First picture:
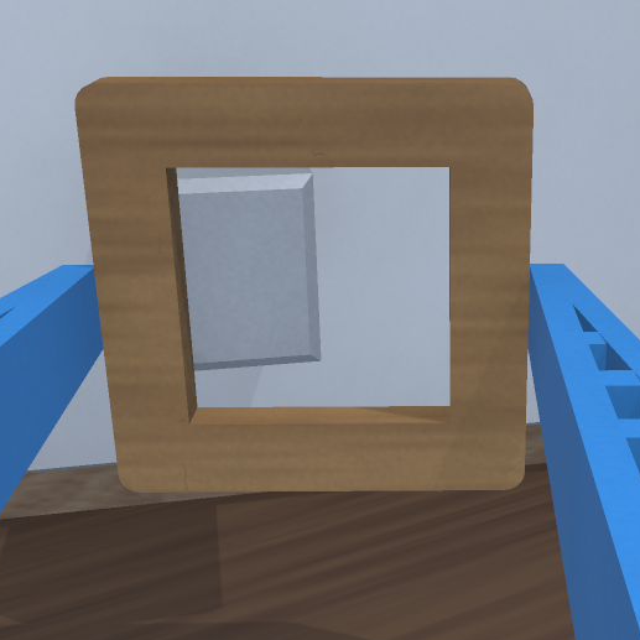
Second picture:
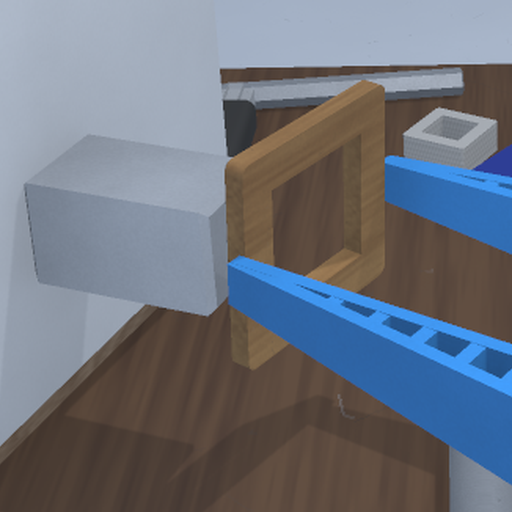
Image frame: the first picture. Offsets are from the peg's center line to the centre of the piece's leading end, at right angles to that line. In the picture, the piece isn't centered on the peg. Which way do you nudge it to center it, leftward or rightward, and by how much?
Leftward, 11.7 mm

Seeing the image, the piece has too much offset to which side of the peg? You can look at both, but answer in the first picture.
The right

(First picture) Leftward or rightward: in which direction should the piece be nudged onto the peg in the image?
Leftward

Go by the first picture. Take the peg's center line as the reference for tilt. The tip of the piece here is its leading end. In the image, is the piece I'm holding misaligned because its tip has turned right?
Yes

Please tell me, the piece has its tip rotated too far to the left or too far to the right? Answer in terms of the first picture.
Too far to the right.

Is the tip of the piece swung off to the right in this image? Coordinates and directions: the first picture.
Yes.
